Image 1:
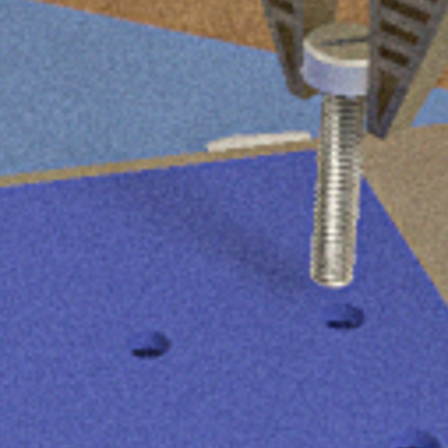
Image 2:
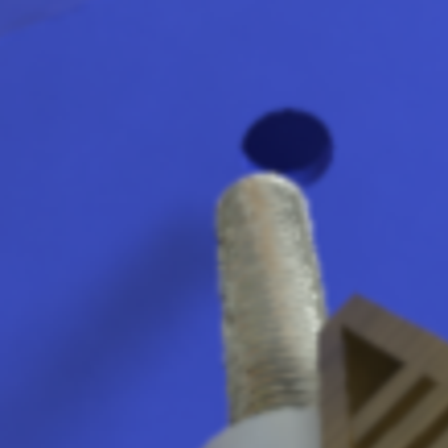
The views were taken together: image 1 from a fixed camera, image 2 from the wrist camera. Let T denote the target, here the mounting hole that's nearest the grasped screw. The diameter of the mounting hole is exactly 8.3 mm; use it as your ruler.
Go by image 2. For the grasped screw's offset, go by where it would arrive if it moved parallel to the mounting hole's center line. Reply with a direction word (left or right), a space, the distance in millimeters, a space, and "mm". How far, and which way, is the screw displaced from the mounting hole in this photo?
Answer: left 3 mm

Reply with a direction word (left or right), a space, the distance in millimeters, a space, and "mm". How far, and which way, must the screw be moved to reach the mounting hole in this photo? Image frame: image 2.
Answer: right 3 mm

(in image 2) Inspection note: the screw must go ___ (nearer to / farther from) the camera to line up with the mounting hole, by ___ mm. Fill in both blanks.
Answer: Nearer to, 2 mm

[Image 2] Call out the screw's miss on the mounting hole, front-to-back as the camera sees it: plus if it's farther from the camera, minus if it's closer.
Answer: +2 mm
